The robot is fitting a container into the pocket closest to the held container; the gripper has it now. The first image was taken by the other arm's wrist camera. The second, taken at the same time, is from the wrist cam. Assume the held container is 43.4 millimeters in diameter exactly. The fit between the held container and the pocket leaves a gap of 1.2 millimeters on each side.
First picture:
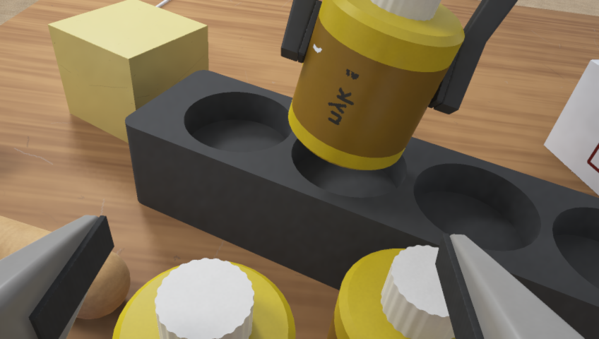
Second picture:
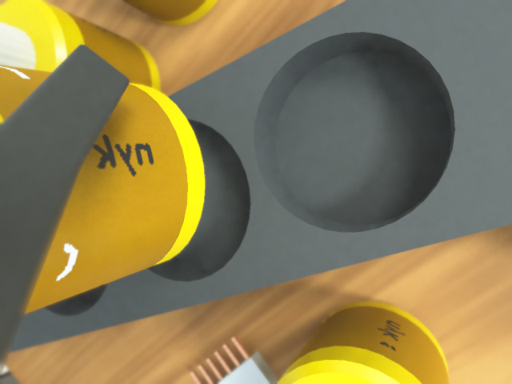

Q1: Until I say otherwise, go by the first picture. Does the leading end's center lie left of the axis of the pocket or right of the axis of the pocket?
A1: Left
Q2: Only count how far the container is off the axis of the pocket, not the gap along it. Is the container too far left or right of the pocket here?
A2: left
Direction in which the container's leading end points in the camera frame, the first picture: [-0.26, 0.73, 0.63]
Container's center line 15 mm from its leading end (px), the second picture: (86, 182)
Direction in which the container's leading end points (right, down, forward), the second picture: [0.53, -0.12, 0.84]
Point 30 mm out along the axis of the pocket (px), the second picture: (92, 208)
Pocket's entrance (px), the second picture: (176, 200)
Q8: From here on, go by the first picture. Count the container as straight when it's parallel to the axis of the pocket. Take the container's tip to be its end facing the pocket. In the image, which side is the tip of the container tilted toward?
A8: Left
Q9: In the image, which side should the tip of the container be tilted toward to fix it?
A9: Right
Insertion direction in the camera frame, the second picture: [0.41, -0.04, 0.91]
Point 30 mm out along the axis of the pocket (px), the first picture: (364, 90)
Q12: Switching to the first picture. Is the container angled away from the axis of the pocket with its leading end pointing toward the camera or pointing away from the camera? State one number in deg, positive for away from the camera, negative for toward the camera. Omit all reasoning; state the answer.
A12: 0
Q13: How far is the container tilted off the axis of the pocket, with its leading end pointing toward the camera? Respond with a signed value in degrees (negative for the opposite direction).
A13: 0
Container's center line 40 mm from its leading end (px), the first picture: (386, 32)
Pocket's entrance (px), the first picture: (349, 157)
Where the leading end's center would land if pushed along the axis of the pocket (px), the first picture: (337, 164)
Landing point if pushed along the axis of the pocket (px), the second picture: (176, 175)
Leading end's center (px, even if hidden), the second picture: (141, 176)
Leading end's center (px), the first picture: (344, 133)
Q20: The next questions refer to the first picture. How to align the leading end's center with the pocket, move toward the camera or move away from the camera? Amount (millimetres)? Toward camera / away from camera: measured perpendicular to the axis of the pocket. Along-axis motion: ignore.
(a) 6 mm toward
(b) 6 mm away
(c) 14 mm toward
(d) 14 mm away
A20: b
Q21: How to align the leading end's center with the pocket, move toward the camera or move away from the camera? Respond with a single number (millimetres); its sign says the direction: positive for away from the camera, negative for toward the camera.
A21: 6
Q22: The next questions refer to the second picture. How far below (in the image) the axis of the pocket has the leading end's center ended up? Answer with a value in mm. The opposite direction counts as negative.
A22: -7
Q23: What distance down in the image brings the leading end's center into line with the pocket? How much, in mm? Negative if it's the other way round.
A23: 7
